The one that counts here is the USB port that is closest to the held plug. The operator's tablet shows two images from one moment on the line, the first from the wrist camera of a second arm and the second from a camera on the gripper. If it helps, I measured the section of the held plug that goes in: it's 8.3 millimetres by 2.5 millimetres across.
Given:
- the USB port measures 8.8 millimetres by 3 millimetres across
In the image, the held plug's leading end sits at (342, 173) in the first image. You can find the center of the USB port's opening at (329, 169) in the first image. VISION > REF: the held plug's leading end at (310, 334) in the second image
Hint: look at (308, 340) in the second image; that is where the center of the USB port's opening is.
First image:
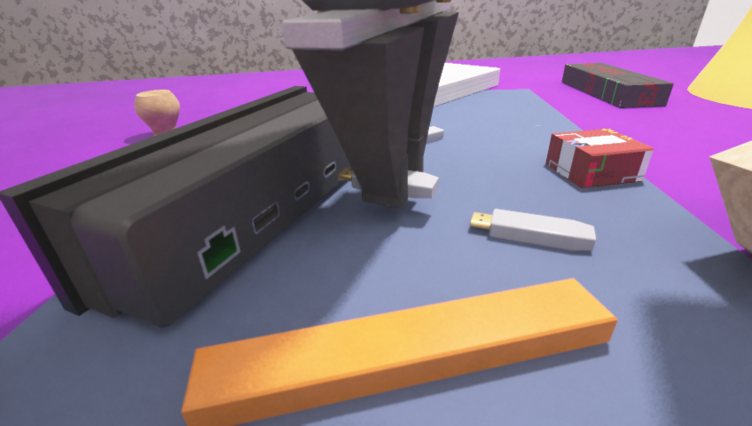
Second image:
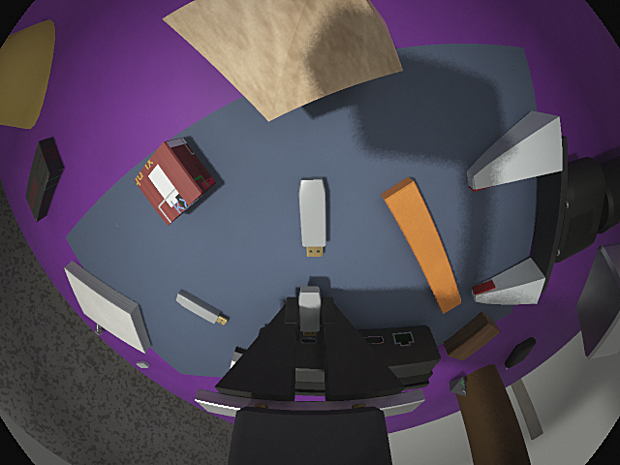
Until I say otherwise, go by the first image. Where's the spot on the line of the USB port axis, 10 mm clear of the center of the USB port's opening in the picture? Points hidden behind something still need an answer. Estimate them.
(351, 172)

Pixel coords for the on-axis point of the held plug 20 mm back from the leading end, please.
(387, 180)

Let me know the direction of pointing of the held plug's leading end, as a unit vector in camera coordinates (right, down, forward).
[-0.91, -0.18, 0.37]

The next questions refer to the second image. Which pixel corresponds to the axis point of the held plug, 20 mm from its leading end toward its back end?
(310, 314)

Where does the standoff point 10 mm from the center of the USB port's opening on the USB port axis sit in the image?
(308, 331)

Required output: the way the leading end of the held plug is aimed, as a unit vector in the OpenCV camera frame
[0.00, 0.88, 0.47]

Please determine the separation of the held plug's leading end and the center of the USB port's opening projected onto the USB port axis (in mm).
6.1

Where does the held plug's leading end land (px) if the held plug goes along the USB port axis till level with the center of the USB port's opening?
(310, 340)

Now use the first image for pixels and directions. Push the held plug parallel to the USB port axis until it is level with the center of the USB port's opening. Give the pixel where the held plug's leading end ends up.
(329, 171)

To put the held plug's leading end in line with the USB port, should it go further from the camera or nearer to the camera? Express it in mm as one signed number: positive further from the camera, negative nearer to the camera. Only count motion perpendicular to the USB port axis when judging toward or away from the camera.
+0.5

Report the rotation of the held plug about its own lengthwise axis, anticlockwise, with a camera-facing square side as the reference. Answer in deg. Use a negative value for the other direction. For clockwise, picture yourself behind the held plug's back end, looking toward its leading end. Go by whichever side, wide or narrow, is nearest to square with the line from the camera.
+29.0

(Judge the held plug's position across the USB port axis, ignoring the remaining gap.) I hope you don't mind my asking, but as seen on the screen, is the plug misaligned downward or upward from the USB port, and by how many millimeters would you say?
Downward, 0.8 mm

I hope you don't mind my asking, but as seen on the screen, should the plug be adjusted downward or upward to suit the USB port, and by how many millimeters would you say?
Upward, 0.8 mm
